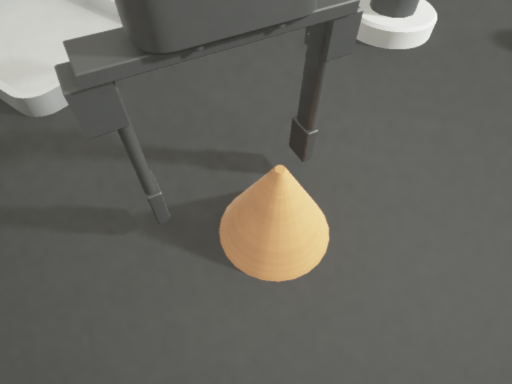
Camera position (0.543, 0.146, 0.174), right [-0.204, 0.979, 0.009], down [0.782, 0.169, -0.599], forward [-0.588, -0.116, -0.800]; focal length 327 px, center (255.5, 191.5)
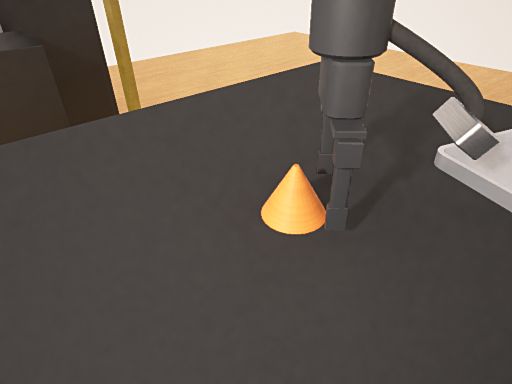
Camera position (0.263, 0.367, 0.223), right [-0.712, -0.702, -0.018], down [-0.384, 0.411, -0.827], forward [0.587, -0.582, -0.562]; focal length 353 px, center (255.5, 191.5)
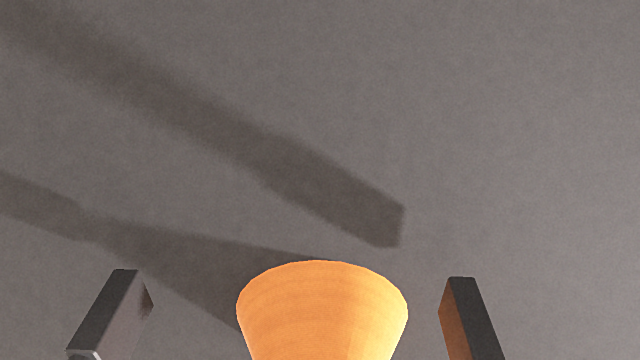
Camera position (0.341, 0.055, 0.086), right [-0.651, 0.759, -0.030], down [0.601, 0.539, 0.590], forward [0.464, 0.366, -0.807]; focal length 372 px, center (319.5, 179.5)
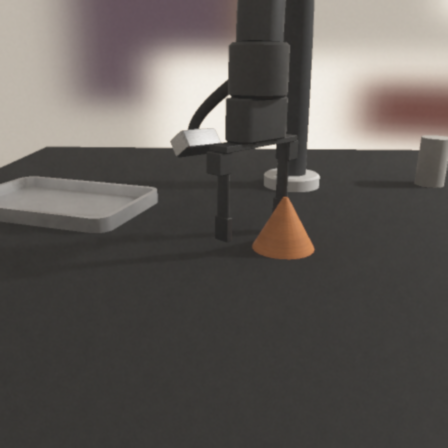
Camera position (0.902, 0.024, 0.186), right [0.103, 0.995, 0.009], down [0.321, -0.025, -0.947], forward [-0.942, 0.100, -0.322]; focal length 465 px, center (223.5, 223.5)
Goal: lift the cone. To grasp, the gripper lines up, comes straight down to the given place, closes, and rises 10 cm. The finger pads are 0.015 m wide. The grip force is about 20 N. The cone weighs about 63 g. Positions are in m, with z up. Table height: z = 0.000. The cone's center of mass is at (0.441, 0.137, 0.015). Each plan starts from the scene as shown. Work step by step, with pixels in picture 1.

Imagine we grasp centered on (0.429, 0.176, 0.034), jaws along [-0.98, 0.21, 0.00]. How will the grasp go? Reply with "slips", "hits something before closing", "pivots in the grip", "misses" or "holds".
Open fingertips: (328, 261) and (369, 137)
Their height above the table: 0.034 m
Way in: clear.
Between the pads: nothing. They close 0.013 m to the side of it.
Answer: misses

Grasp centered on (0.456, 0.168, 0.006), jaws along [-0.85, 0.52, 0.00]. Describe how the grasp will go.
Open fingertips: (271, 316) and (366, 207)
Their height above the table: 0.006 m
Way in: clear.
The fingers overlap it by 0.006 m from their tips.
They meet a corner or a slope.
That's too steep for friction to hold.
Answer: It slips out as the fingers close.
